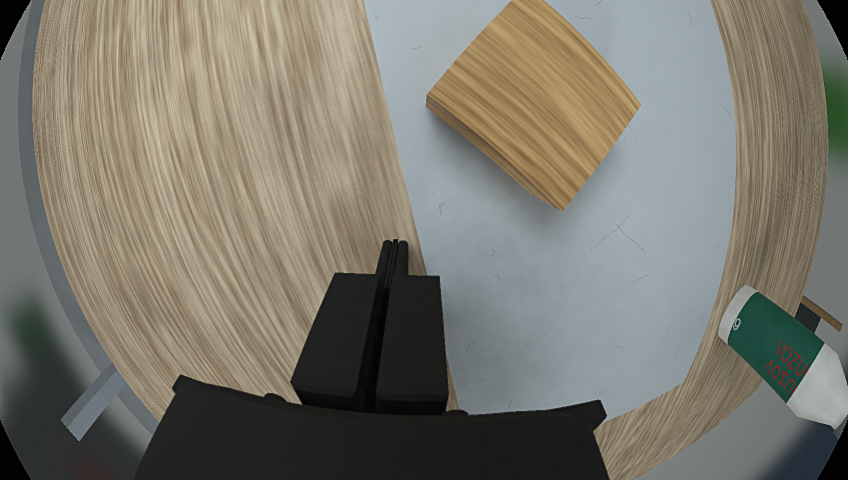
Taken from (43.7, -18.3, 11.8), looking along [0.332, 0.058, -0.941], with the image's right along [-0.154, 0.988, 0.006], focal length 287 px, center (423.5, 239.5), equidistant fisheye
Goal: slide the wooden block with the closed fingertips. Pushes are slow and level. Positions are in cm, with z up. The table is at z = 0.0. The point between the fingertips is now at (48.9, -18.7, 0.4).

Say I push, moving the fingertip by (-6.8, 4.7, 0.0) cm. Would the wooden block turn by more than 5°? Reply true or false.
true

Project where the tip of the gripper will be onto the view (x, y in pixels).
(533, 123)

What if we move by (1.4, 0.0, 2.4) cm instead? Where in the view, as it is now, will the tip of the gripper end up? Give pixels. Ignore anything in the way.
(386, 319)
